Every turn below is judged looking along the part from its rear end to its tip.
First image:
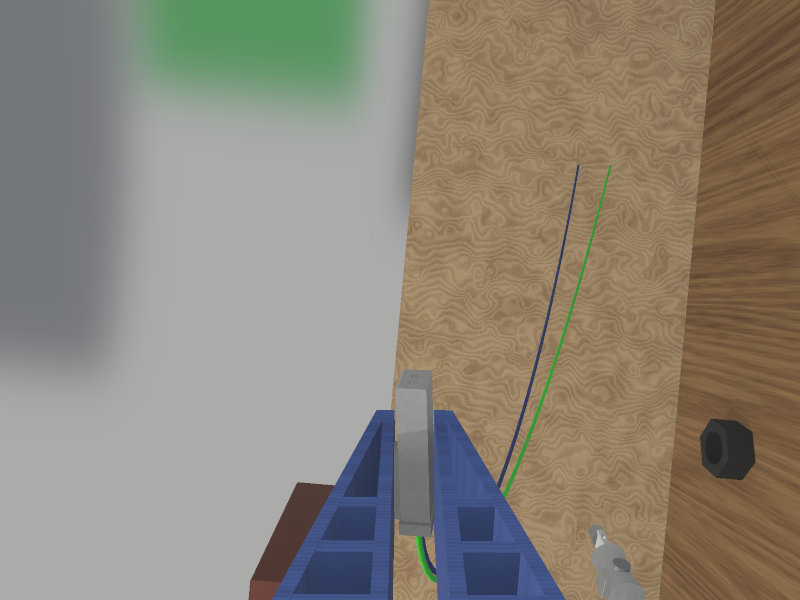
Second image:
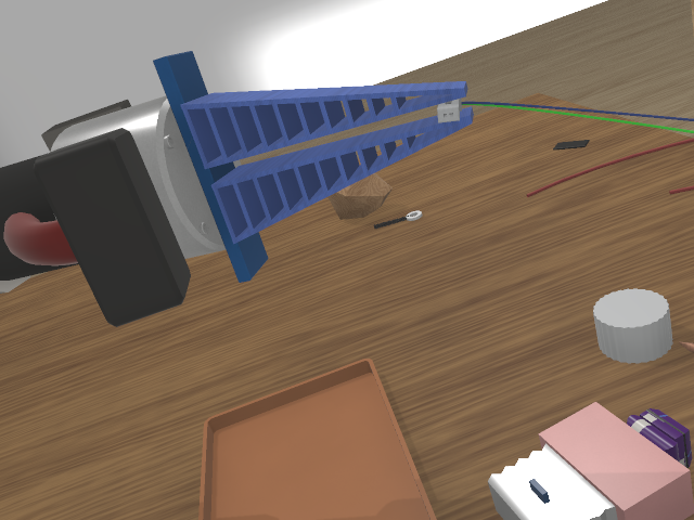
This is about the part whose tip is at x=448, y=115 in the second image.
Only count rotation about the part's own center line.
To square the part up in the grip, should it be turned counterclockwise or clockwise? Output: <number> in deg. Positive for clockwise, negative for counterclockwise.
8
